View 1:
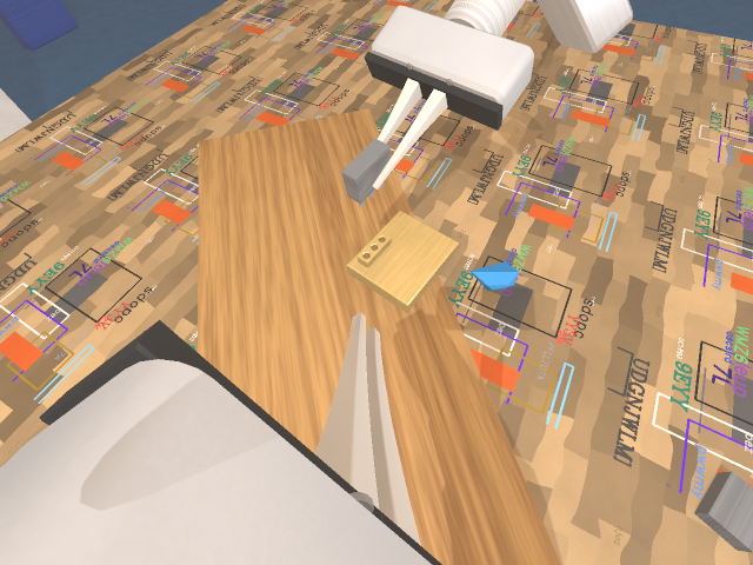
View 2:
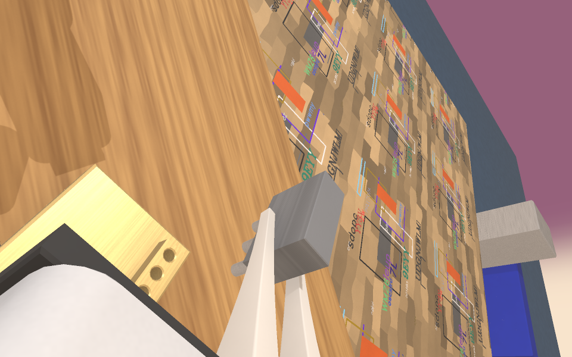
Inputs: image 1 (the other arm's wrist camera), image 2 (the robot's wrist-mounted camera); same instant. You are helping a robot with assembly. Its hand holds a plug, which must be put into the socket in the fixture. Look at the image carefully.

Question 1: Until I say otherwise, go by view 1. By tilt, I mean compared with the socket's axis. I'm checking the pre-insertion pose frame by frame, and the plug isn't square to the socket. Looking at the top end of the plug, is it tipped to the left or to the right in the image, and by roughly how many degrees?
To the left, about 4°

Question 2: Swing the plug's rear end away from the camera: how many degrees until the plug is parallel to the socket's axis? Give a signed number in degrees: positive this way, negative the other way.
6

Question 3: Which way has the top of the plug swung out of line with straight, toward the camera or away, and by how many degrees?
Toward the camera, 6°

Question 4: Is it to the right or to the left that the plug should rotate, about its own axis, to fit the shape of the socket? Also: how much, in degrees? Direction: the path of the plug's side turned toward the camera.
Right, 1°
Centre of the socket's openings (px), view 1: [374, 247]
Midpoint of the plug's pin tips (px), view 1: [371, 195]
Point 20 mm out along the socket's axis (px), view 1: [373, 234]
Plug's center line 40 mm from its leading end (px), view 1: [365, 158]
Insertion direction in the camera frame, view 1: [0.04, 0.52, 0.85]
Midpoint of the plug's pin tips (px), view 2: [246, 247]
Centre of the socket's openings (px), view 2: [157, 273]
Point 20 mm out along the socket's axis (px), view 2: [178, 267]
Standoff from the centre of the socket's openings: 69 mm
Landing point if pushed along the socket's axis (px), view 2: [157, 273]
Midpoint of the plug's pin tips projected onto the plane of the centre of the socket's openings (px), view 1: [374, 247]
